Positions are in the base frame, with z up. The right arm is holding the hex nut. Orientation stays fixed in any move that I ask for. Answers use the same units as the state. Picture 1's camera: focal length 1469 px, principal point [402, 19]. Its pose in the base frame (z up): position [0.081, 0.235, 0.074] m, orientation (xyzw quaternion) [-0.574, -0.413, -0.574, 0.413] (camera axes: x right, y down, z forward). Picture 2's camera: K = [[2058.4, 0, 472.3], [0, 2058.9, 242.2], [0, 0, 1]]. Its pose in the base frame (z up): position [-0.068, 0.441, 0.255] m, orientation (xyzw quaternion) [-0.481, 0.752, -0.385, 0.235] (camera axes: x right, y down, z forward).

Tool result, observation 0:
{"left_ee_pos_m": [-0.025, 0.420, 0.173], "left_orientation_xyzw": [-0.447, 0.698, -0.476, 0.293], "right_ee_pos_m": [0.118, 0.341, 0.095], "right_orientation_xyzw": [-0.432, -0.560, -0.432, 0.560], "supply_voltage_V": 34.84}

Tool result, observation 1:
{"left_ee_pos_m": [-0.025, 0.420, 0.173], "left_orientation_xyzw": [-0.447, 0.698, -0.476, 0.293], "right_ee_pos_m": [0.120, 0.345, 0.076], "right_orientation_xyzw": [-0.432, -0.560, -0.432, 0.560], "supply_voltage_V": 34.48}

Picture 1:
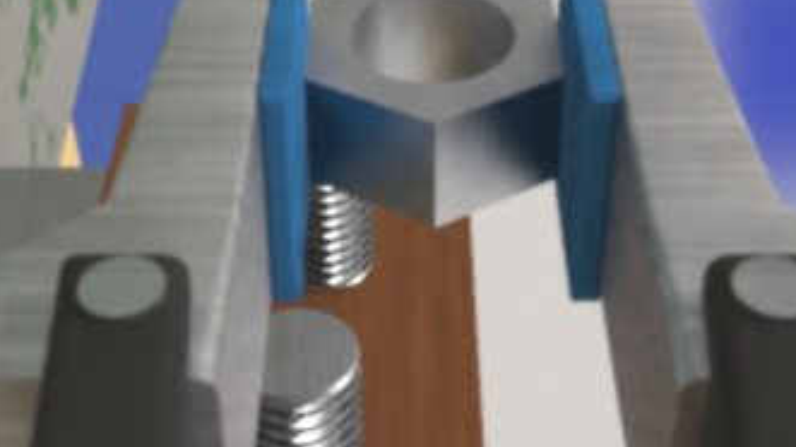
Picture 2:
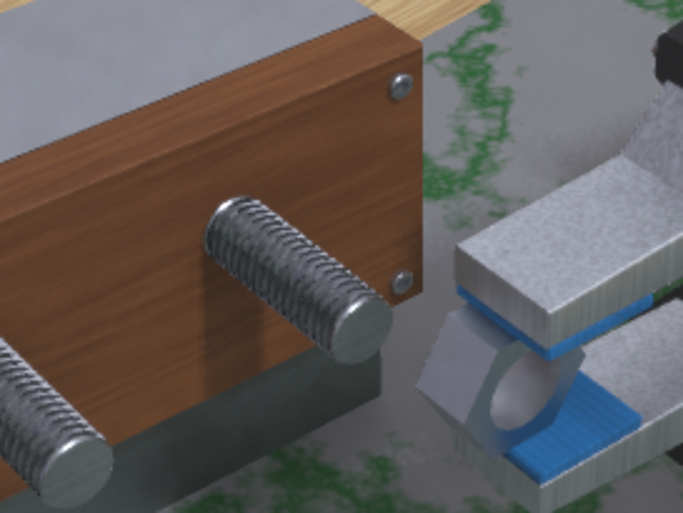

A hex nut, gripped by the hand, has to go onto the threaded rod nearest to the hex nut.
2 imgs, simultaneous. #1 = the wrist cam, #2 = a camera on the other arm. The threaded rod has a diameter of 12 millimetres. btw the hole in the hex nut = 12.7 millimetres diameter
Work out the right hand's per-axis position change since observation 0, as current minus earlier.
[0.002, 0.004, -0.019]

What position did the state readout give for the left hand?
[-0.025, 0.420, 0.173]

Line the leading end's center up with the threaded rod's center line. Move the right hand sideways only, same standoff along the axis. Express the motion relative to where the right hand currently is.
[0.000, 0.000, -0.012]

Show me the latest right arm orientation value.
[-0.432, -0.560, -0.432, 0.560]

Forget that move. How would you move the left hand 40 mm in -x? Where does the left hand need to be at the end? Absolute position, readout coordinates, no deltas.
[-0.065, 0.420, 0.173]
